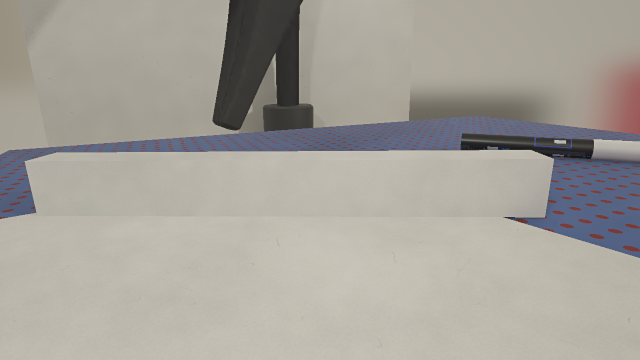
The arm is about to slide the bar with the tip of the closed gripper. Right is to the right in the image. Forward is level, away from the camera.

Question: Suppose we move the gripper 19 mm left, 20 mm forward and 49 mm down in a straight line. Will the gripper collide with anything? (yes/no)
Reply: yes
